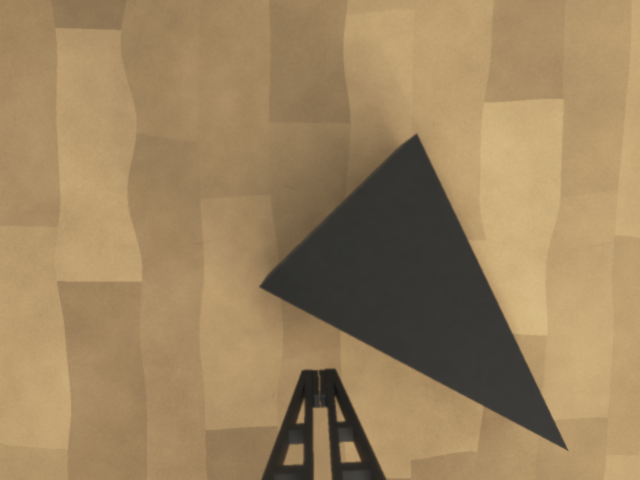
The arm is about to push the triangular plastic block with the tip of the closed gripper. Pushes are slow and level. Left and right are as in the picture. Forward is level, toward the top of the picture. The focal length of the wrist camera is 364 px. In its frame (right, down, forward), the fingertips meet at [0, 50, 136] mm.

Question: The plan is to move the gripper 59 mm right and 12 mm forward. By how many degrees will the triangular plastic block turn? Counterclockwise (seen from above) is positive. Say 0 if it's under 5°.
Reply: 23

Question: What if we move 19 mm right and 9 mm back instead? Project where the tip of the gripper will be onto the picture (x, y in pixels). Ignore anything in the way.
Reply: [369, 398]

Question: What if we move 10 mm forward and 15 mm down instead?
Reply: [318, 334]

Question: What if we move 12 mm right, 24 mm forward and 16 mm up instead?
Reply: [356, 325]

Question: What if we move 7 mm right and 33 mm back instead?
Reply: [337, 458]

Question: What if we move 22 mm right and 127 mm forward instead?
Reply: [382, 19]
